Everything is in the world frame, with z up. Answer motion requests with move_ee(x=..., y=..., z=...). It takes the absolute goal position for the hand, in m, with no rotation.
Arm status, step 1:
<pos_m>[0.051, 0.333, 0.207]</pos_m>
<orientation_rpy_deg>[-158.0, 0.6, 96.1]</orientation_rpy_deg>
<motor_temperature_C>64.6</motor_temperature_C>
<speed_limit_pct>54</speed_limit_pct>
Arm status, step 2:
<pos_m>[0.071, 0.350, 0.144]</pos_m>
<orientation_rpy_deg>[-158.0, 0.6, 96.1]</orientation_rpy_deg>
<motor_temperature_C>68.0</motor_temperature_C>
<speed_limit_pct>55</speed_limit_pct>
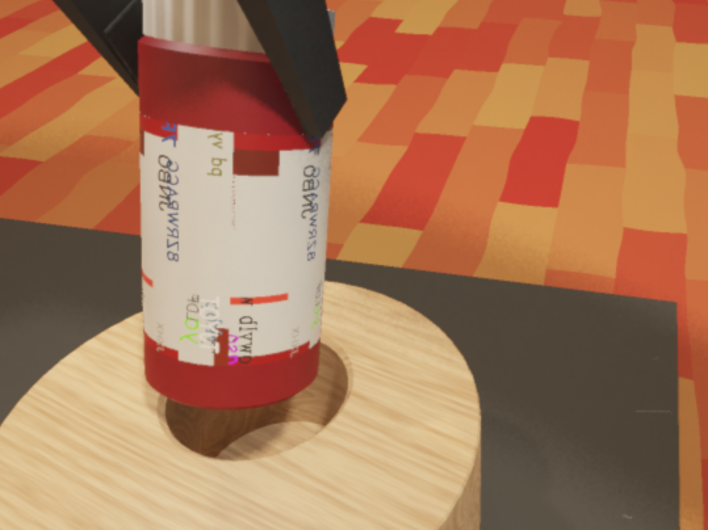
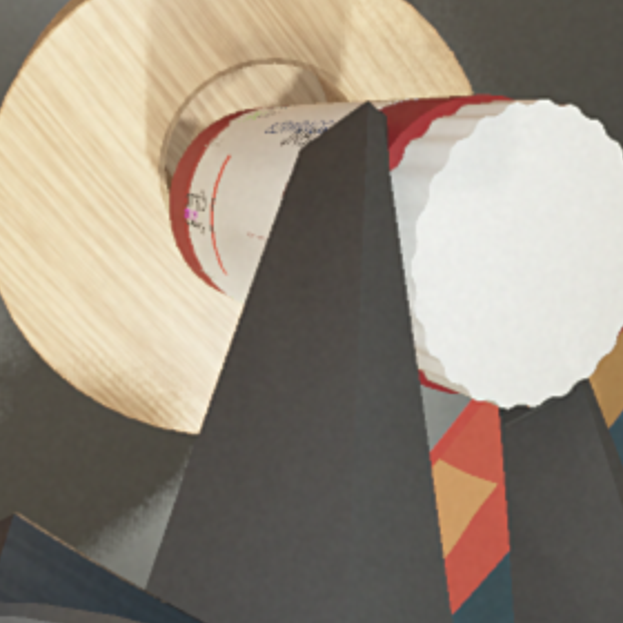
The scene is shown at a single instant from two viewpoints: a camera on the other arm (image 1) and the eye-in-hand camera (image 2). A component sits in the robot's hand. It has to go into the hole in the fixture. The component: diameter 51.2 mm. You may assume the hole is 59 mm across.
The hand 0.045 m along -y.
move_ee(x=0.071, y=0.305, z=0.144)
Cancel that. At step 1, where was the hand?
[0.051, 0.333, 0.207]
